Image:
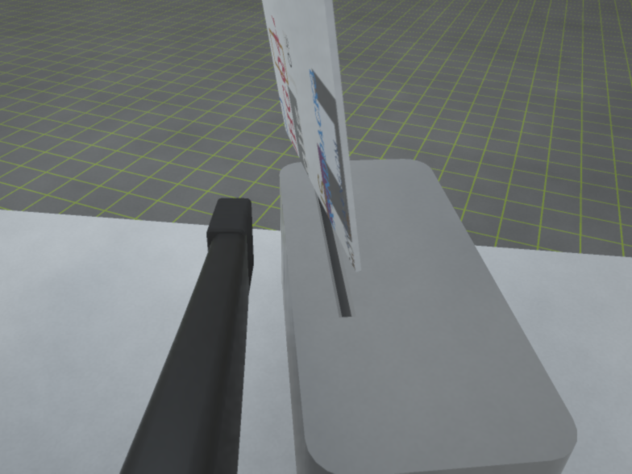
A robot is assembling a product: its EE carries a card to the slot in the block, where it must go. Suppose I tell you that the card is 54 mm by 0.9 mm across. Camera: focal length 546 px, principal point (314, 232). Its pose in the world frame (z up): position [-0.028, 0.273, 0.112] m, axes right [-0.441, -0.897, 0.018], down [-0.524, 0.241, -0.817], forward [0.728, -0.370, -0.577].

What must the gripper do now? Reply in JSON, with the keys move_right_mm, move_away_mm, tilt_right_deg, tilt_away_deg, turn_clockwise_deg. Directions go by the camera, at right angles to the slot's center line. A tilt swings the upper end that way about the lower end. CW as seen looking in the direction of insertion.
{"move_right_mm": 3.3, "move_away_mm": 13.8, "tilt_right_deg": 9, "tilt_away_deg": 1, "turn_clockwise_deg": 8}
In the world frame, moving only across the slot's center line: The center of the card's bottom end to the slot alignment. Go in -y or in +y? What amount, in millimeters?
-y, 9 mm
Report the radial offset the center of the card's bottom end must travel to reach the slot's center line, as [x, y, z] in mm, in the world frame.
[10.6, -9.4, 0.0]
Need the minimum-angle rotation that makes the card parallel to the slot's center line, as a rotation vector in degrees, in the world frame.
[8, -3, 0]
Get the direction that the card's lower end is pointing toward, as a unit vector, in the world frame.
[-0.05, -0.14, -0.99]
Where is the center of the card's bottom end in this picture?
(315, 186)
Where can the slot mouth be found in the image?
(329, 232)
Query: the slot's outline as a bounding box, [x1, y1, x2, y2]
[314, 174, 351, 313]
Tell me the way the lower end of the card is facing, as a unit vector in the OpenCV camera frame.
[0.13, 0.80, 0.59]
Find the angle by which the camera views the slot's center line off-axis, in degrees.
55°
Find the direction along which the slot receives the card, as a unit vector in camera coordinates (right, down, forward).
[-0.02, 0.82, 0.58]
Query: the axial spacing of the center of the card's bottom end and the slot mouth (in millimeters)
20 mm
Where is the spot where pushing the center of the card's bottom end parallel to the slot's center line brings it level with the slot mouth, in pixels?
(313, 268)
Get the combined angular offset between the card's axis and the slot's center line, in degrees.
9°
